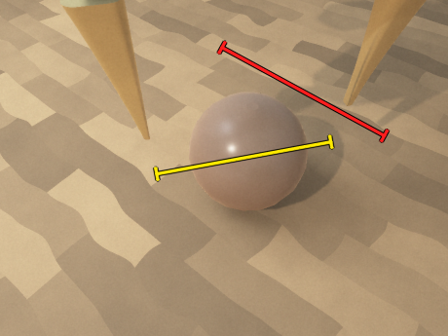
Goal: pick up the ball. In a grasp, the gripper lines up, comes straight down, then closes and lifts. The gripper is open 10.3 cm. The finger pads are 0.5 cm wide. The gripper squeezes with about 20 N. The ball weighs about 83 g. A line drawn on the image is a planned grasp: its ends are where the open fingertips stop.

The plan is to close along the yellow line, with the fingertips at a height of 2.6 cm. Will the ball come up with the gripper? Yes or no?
Yes
